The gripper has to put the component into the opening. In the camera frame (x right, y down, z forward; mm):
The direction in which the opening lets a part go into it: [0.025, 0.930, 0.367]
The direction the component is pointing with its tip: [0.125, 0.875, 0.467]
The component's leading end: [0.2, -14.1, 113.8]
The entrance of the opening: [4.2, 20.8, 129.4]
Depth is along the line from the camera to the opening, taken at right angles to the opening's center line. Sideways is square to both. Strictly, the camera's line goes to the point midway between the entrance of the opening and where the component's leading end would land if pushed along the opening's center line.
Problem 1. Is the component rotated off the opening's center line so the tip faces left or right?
right

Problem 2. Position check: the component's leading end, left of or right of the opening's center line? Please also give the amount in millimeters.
left, 2.9 mm

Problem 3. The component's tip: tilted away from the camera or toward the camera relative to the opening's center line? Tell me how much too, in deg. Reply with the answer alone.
away, 7°

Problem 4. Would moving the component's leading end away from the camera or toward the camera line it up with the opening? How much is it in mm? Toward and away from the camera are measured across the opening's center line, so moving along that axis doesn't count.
away, 1.7 mm
